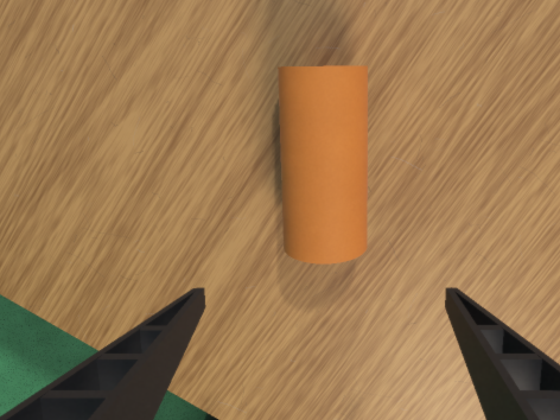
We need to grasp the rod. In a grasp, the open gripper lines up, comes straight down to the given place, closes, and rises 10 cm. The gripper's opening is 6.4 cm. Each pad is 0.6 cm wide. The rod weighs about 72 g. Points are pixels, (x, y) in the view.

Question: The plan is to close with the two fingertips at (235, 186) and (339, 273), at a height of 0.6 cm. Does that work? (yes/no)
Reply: no
